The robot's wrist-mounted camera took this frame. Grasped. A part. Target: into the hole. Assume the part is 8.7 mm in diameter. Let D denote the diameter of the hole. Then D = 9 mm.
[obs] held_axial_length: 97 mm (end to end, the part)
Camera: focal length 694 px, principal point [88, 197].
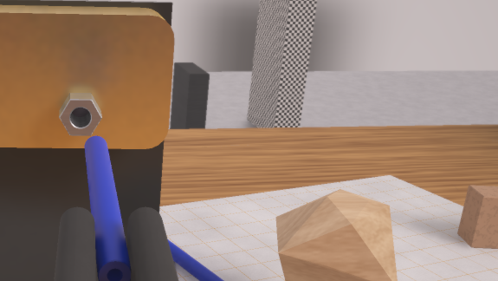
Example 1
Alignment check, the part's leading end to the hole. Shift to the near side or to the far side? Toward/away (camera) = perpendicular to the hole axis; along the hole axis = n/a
near side
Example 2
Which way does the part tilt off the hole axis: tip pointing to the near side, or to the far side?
near side
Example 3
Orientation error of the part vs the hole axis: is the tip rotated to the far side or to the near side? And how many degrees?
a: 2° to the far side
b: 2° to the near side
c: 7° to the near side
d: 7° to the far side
b
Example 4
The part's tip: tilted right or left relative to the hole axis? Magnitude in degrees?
1° left
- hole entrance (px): [80, 117]
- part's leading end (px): [95, 146]
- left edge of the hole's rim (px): [70, 118]
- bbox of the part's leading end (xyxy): [84, 135, 107, 157]
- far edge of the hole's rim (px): [81, 127]
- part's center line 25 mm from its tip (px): [99, 170]
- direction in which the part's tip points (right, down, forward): [-0.04, -0.40, 0.92]
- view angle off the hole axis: 15°
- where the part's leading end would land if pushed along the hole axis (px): [92, 118]
